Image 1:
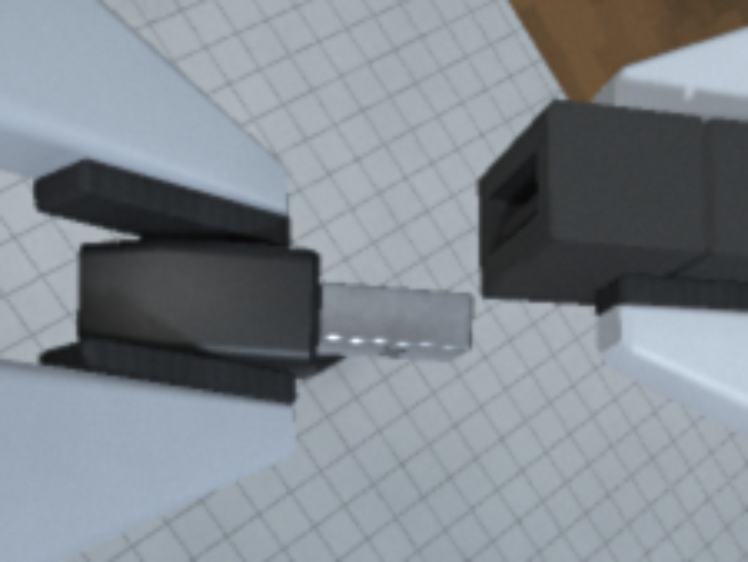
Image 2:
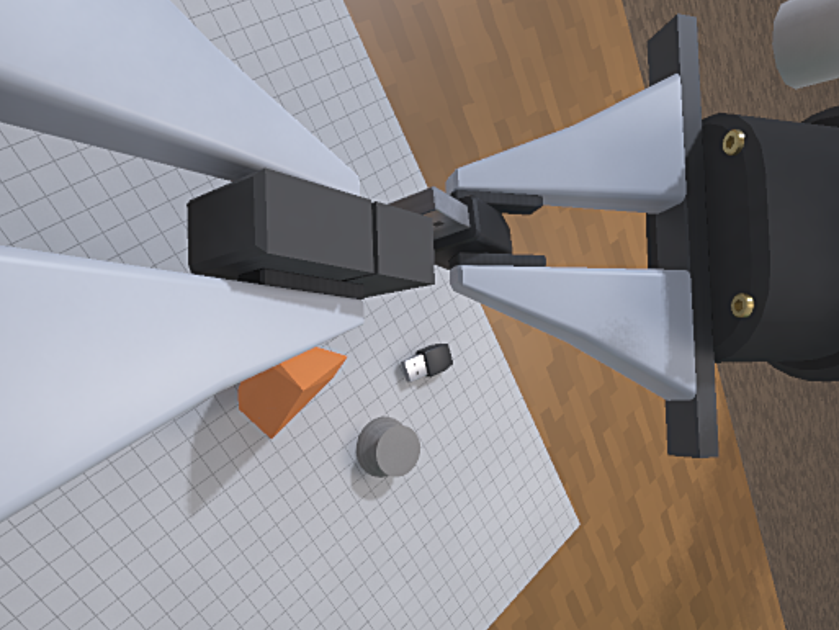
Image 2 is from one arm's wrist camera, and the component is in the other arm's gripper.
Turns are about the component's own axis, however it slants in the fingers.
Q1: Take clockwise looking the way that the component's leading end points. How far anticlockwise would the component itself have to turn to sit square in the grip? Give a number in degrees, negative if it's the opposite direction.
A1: 7.3

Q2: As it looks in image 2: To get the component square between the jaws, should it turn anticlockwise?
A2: No

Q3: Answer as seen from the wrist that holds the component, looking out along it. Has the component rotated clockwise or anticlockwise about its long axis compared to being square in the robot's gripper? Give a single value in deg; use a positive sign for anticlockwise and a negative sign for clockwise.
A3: -7.3

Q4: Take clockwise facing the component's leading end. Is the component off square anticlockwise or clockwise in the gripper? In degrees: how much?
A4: Anticlockwise, 7.3°
